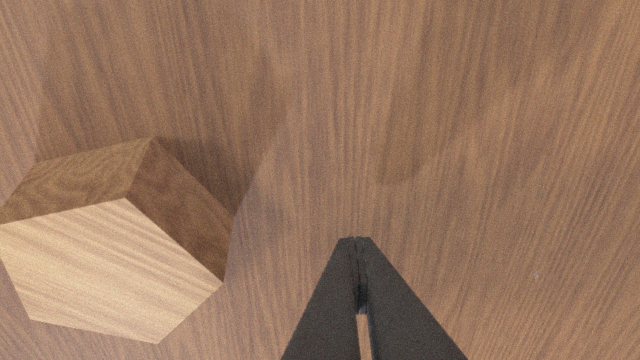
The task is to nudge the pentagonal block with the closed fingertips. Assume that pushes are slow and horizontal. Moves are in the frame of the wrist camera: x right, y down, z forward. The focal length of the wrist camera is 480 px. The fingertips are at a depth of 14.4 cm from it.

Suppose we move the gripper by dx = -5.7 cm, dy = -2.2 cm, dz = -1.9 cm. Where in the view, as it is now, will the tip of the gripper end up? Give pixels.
[139, 179]

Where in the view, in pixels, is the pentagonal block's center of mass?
[121, 244]

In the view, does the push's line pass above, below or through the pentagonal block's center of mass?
Above it

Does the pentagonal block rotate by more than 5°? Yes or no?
Yes
